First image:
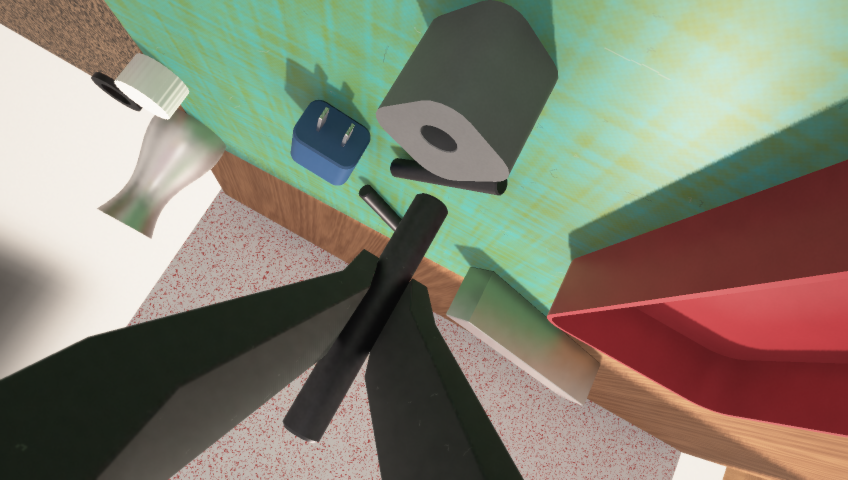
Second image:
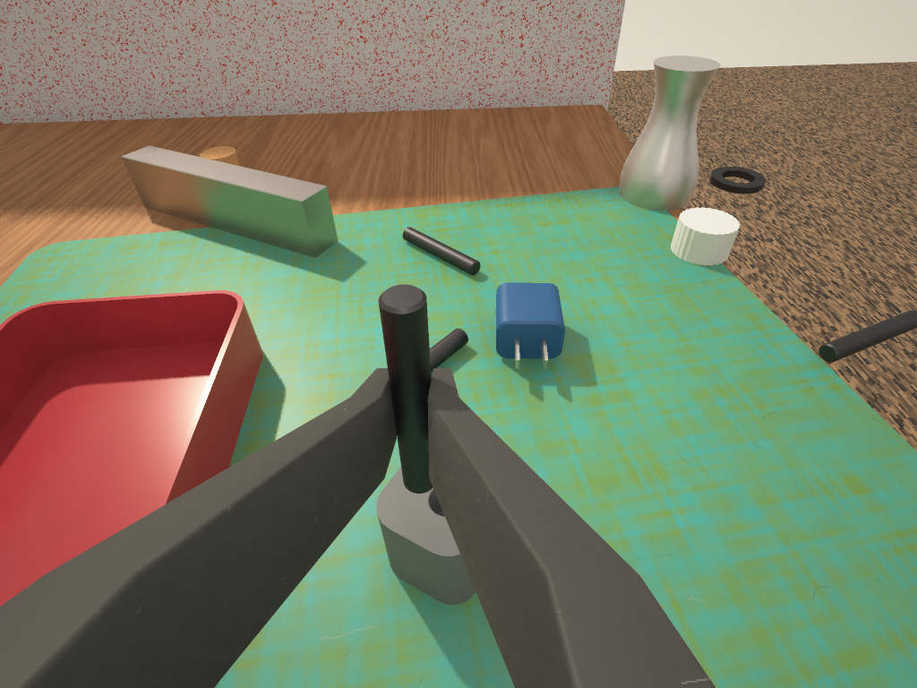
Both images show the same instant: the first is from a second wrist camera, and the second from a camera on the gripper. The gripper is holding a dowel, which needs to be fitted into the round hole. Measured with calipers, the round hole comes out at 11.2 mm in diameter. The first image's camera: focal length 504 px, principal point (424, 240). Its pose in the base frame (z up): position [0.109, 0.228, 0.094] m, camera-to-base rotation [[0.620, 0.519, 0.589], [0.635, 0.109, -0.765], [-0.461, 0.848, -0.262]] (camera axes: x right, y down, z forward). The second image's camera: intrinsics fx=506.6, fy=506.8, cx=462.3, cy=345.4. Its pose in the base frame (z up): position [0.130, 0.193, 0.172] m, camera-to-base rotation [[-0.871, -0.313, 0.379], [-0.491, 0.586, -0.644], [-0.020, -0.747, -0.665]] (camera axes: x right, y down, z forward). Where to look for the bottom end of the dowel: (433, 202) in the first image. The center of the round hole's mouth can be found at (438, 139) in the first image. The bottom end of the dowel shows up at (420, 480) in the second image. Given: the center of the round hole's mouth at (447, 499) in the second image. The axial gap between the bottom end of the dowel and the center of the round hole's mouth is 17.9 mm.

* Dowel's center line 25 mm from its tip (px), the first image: (384, 286)
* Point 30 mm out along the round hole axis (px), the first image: (385, 232)
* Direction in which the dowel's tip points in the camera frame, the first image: [0.48, -0.84, 0.27]
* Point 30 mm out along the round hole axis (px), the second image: (442, 438)
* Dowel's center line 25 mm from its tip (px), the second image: (414, 421)
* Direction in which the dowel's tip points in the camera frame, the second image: [0.00, 0.75, 0.67]
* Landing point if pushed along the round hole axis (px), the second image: (424, 514)
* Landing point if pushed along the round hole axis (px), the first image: (464, 146)
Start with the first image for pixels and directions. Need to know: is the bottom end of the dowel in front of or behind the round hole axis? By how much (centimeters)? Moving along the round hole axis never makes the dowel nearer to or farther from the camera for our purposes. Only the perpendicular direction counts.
In front, 0.43 cm
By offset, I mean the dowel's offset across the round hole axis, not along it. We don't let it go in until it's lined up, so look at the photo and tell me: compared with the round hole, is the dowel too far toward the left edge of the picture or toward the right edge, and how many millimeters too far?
Toward the right edge, 7.0 mm
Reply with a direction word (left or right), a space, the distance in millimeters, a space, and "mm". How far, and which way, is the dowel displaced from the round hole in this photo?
right 7.0 mm
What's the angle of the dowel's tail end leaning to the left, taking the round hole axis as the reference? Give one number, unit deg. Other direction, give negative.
1
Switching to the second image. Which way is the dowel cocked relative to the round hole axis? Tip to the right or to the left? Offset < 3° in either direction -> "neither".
neither
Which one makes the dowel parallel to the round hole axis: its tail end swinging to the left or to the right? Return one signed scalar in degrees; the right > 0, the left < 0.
-1
